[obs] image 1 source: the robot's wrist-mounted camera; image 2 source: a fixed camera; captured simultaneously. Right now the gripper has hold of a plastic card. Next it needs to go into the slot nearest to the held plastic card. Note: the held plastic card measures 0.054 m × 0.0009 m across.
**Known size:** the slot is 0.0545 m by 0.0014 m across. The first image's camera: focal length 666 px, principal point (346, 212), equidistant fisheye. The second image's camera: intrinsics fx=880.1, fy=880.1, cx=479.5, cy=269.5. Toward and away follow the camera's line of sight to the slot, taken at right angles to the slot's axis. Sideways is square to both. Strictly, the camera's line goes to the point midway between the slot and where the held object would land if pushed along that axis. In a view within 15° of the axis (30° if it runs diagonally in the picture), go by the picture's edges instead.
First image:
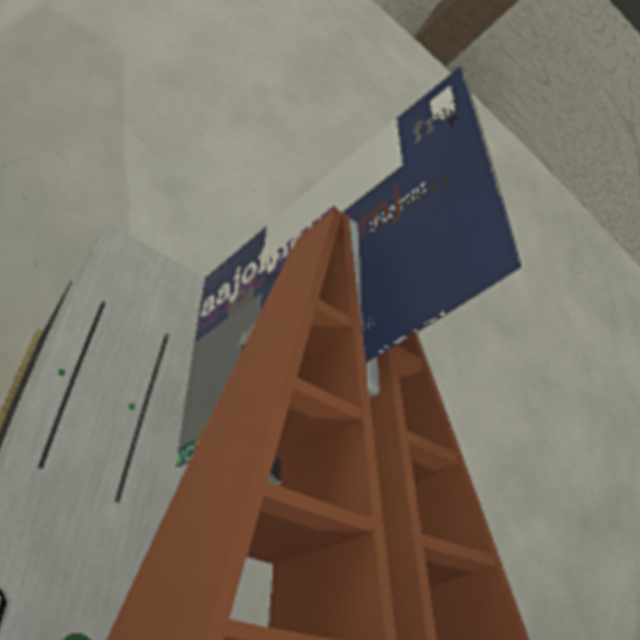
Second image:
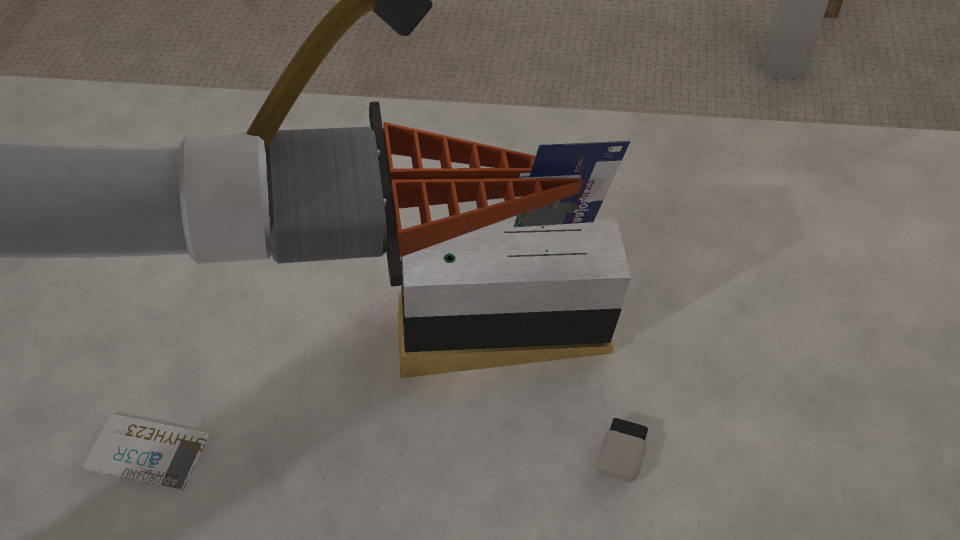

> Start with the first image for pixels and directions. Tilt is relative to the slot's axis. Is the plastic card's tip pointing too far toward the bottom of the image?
No

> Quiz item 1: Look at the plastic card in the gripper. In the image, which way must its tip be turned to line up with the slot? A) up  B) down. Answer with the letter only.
B

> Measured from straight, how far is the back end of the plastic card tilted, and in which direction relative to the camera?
7°, away from the camera

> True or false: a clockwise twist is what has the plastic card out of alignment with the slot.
False

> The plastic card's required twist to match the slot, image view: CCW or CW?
CW
